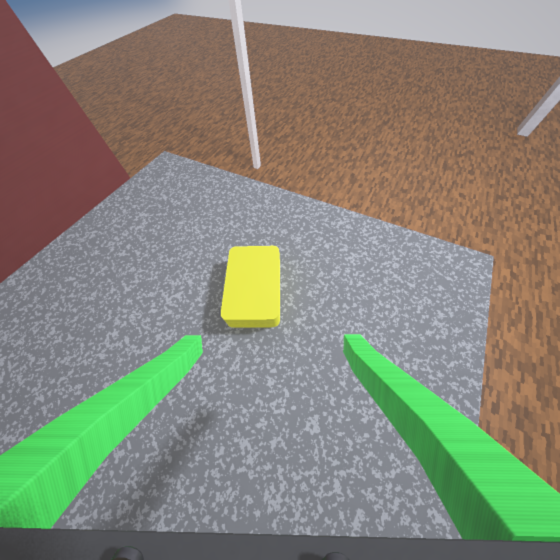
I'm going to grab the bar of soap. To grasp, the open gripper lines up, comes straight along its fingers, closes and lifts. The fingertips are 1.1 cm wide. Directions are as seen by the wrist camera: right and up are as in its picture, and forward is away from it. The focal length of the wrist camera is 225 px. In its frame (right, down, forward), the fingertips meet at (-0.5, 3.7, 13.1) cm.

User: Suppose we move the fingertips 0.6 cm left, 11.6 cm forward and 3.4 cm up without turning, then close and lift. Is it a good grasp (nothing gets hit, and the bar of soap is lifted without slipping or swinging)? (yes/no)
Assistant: no
